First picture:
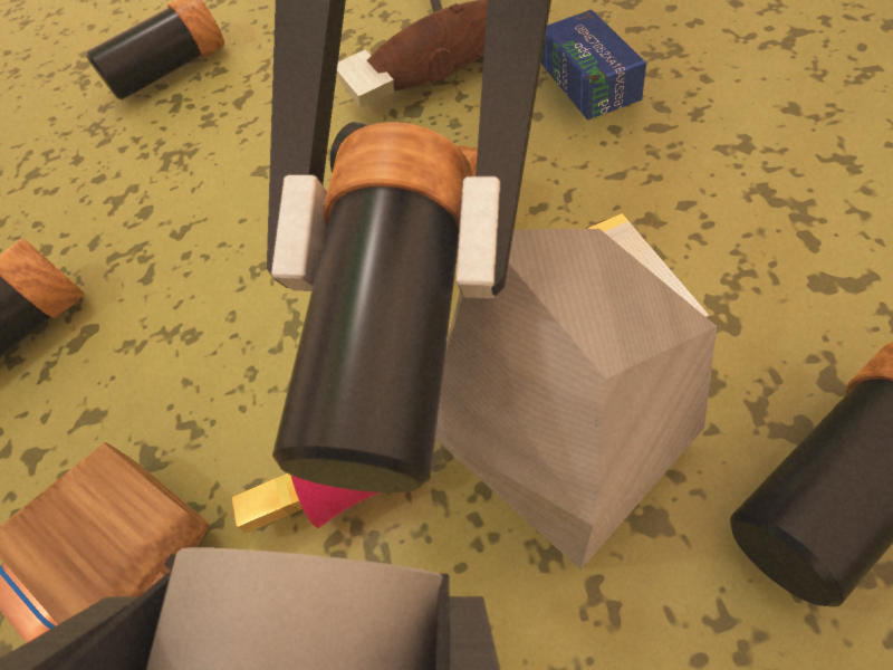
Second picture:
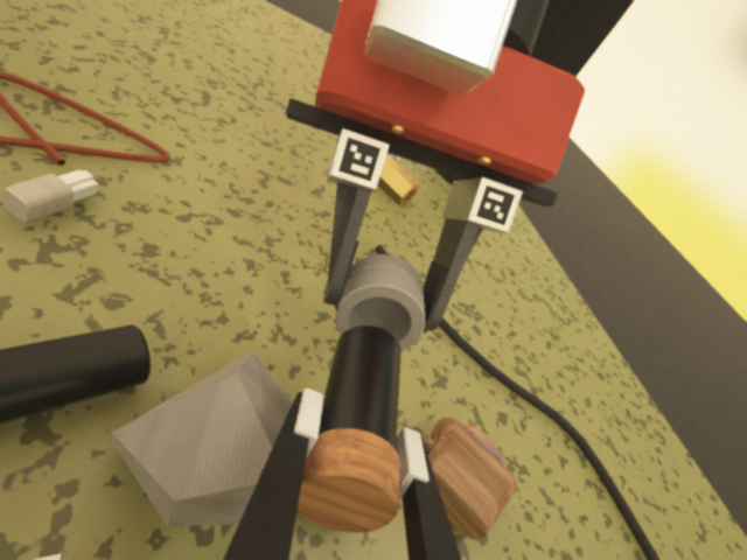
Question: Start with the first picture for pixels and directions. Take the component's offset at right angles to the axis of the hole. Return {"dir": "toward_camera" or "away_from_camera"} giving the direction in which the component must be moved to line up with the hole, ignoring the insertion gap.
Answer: {"dir": "toward_camera"}
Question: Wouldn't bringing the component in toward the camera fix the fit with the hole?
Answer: Yes
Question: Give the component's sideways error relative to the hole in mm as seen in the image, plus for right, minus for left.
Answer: +3.1 mm
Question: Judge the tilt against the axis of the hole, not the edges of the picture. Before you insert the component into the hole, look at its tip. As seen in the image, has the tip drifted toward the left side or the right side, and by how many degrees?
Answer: The left side, 2 degrees
